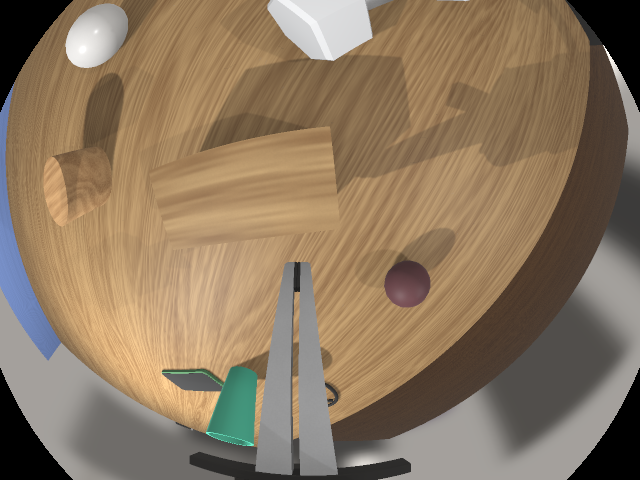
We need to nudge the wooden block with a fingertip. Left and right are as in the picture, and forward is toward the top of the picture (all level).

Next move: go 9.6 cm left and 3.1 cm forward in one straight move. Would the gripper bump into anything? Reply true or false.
true
